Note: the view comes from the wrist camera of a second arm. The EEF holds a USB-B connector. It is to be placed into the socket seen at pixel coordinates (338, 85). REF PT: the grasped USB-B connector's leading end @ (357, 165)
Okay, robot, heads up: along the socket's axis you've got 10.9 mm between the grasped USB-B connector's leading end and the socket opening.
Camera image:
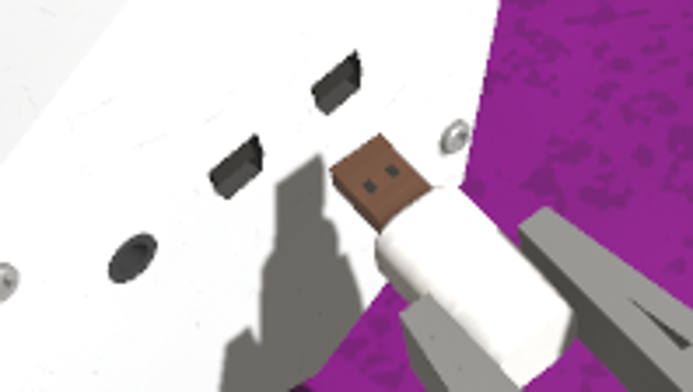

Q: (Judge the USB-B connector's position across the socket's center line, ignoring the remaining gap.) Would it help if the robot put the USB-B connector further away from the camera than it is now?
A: Yes
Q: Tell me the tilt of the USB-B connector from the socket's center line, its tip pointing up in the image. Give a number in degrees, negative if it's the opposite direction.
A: 8
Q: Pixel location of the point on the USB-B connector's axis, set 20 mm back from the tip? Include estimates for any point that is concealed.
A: (456, 268)
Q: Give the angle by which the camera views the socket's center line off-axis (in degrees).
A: 57
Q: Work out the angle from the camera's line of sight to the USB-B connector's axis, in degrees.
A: 61
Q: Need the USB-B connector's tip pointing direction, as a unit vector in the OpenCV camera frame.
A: [-0.67, -0.64, 0.37]
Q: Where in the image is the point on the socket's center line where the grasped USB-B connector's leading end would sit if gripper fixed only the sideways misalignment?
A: (396, 129)
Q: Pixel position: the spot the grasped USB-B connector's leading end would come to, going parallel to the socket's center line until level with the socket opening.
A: (299, 120)
